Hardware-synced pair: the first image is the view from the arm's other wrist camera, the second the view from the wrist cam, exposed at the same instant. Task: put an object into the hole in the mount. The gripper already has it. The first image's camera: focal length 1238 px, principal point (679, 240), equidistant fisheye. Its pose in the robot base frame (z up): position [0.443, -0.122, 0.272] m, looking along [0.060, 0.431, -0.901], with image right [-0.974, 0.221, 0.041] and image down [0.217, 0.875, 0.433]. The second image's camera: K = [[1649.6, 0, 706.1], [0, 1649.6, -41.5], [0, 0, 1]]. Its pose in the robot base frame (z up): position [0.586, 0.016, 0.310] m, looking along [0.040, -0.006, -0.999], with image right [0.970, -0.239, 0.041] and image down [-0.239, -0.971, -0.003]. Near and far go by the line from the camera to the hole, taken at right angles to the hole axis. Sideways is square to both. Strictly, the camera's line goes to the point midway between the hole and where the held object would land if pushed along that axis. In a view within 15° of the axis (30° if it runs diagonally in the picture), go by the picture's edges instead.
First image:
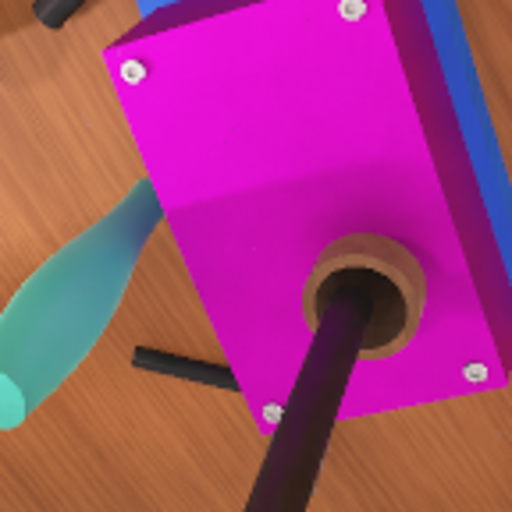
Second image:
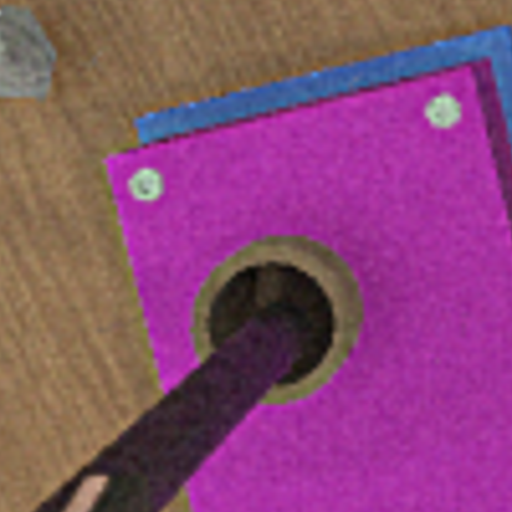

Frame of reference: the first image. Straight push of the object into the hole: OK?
Yes. It's lined up and straight, so push it straight in.
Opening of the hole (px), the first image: (360, 308)
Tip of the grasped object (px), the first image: (351, 305)
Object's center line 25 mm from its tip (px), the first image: (325, 372)
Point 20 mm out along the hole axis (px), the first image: (340, 361)
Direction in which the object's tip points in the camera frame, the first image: [-0.05, -0.43, 0.90]
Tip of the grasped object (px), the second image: (282, 330)
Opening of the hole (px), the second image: (271, 324)
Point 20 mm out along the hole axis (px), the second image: (238, 357)
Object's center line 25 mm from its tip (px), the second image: (241, 372)
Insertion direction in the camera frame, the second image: [-0.04, 0.00, 1.00]
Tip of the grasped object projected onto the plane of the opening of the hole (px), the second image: (283, 330)
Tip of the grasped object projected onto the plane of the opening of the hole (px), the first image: (351, 304)
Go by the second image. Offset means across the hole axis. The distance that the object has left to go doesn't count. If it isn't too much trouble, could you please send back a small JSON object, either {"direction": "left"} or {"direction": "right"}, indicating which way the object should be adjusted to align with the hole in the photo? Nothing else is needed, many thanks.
{"direction": "left"}
